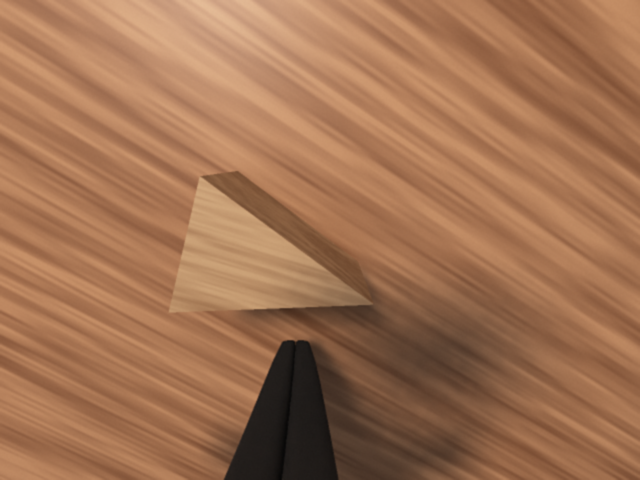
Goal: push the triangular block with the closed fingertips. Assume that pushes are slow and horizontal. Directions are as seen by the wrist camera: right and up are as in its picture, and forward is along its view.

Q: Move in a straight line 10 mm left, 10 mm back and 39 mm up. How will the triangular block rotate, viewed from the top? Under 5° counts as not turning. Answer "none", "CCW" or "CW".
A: none

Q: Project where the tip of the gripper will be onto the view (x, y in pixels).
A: (267, 250)
